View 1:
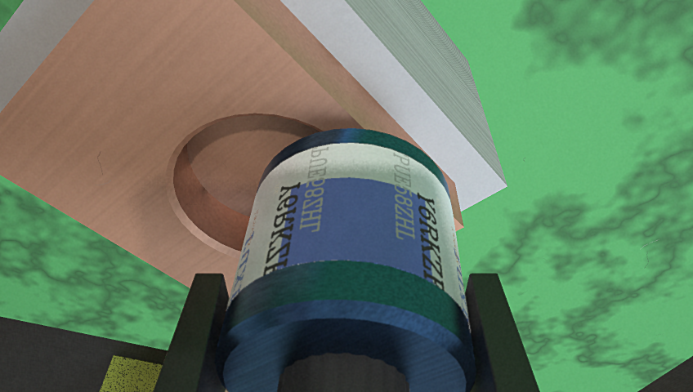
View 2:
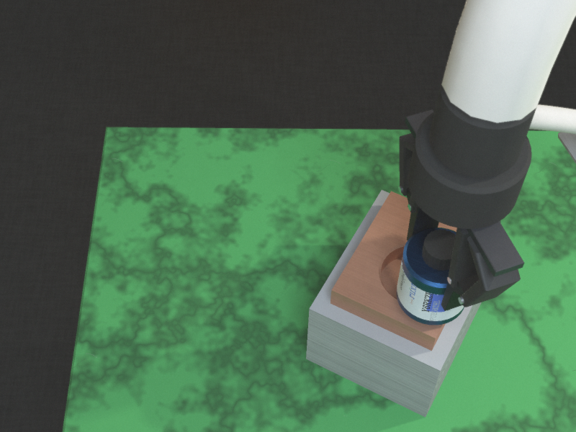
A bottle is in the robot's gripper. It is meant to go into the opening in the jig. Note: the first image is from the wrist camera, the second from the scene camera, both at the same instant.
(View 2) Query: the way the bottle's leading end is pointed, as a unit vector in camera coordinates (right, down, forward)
[-0.01, 0.60, 0.80]

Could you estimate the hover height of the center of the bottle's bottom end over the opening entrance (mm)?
1.8 mm

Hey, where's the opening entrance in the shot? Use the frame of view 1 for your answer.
(268,198)

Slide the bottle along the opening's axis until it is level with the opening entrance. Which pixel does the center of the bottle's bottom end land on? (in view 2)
(430,297)

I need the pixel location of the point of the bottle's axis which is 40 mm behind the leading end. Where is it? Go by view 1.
(346,340)

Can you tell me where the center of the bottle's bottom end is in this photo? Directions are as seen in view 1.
(353,201)

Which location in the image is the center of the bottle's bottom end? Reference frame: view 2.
(430,296)

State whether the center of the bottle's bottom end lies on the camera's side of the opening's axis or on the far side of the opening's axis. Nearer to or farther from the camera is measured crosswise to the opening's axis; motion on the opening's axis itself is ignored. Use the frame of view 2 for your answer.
camera's side

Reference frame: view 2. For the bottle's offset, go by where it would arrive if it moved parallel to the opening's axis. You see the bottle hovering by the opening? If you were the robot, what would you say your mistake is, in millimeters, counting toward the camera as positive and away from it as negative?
+16.8 mm

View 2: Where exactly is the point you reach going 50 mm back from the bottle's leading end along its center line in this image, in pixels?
(440,255)

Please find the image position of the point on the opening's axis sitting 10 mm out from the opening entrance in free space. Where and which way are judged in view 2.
(417,265)

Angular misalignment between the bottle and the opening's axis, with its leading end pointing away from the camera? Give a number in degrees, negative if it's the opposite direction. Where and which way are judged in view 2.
-1

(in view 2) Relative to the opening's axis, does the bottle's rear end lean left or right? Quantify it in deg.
left, 1 degree

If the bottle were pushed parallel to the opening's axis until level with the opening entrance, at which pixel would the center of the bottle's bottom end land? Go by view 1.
(353,197)

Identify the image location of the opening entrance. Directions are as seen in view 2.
(415,273)

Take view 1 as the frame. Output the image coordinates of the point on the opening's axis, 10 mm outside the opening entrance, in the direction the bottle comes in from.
(263,226)

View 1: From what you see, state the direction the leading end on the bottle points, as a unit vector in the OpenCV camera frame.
[0.04, -0.67, 0.74]

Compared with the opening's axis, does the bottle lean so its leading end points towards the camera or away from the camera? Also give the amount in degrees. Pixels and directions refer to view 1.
0 degrees

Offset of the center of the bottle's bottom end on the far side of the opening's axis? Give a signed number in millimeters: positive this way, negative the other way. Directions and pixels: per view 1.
-3.6

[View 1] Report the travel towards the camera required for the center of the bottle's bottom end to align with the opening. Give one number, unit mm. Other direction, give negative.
-3.6

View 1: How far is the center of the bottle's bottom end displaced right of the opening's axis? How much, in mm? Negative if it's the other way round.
21.5

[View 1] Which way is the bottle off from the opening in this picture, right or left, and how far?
Right, 21.5 mm
